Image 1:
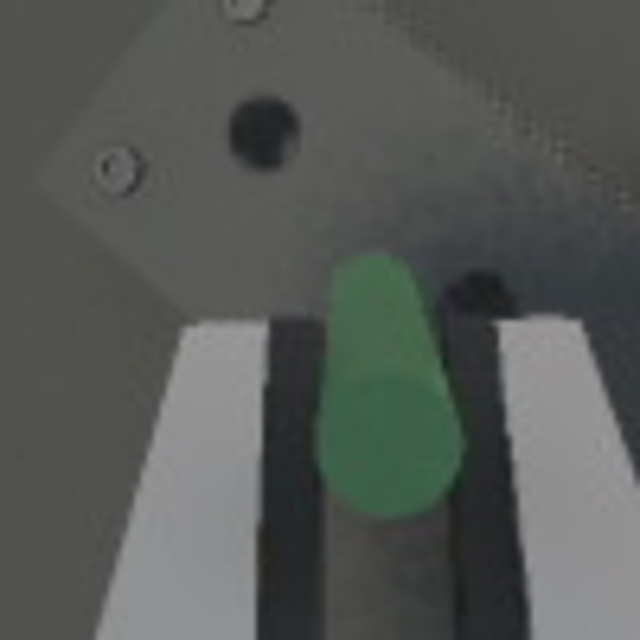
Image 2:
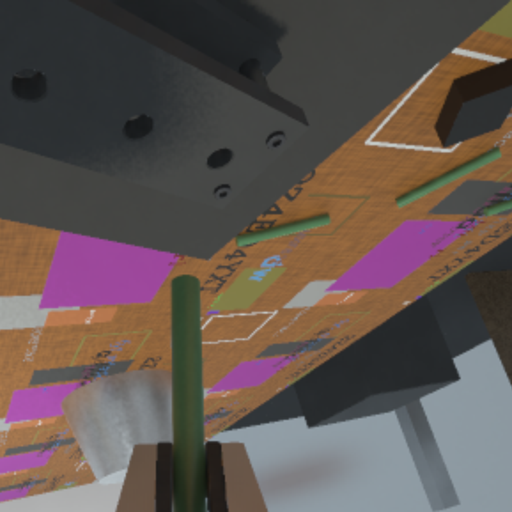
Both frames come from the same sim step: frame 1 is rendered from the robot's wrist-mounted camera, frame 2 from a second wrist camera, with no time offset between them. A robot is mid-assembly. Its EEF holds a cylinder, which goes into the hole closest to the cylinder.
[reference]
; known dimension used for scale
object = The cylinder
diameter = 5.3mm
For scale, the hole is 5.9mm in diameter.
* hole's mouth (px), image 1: x=477, y=310
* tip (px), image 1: x=373, y=296
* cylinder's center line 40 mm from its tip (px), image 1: x=384, y=401
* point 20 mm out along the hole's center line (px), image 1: x=419, y=314
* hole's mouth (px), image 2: x=138, y=128
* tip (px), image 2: x=185, y=283
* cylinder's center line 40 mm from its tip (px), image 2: x=189, y=502
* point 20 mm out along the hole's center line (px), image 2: x=166, y=218
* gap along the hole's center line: 33 mm
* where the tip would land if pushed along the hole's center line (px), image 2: x=139, y=133
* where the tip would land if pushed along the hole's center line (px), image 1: x=477, y=292

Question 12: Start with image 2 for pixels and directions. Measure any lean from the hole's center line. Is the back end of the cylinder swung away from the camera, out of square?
No

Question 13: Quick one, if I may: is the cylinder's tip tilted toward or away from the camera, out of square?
Away

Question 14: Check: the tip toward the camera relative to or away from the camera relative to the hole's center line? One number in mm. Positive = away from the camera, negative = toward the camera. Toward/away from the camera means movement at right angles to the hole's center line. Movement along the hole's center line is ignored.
1

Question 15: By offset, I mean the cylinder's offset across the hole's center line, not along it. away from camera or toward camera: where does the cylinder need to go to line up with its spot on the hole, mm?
toward camera, 1 mm

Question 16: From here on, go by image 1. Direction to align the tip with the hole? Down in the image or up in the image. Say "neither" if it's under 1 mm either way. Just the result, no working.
down

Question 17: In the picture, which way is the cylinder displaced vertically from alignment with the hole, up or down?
Up
